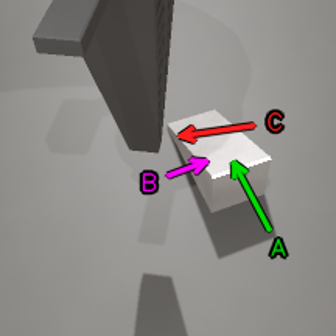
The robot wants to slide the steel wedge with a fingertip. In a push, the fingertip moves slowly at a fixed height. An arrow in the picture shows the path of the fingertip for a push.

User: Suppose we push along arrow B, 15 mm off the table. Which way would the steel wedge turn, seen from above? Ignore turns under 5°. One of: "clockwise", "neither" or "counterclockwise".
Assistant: neither
